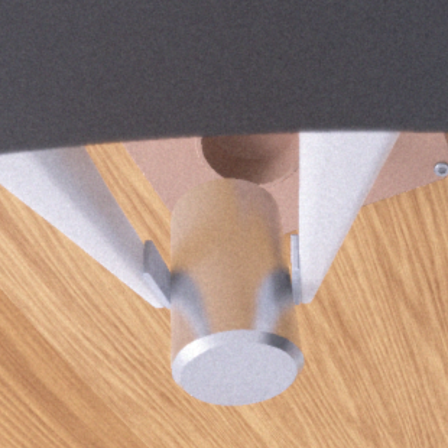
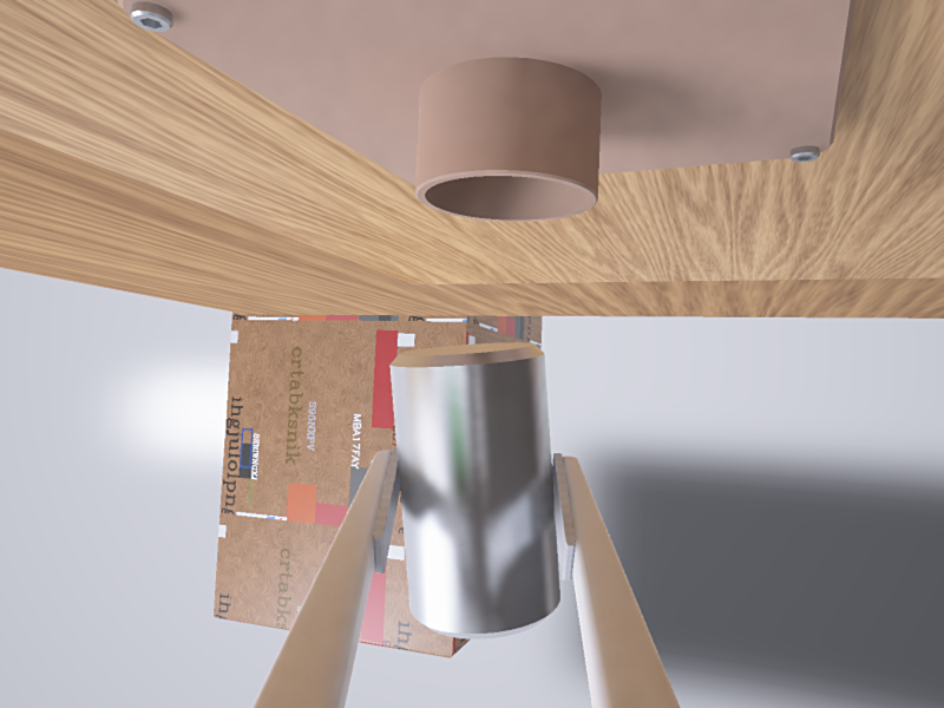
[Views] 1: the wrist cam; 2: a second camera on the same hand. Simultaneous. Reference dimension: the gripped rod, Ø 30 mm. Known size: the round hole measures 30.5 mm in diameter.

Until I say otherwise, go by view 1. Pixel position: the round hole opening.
[251, 143]

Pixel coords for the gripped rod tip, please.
[225, 215]

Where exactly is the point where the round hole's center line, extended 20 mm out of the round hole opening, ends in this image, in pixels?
[247, 179]

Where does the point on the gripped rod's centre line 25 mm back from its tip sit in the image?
[230, 284]

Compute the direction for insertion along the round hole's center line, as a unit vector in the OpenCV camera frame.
[-0.01, -0.73, 0.68]

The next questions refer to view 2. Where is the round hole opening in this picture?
[506, 200]

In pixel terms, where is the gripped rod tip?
[466, 348]

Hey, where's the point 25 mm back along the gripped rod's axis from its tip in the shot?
[475, 474]

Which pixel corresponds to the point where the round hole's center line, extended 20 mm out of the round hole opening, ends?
[501, 306]

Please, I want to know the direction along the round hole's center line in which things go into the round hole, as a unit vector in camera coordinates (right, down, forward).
[0.04, -1.00, 0.06]

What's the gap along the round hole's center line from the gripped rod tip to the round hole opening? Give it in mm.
27.7 mm

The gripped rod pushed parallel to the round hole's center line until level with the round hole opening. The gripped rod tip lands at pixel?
[472, 208]

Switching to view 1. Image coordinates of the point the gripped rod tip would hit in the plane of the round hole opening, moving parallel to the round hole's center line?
[232, 163]

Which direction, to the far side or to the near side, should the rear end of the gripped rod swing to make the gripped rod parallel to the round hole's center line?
near side

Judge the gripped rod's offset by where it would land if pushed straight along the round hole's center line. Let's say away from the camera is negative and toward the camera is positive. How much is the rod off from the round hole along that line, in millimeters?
-7.7 mm

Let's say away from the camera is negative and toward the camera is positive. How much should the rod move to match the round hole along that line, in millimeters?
+7.7 mm

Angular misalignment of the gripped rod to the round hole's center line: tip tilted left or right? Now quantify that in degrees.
8 degrees left

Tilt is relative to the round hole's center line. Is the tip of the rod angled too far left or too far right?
Too far left

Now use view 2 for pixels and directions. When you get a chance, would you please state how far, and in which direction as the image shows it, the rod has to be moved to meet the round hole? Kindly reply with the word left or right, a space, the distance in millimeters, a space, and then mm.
right 6.3 mm

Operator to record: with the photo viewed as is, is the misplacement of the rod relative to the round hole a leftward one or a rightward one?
Leftward
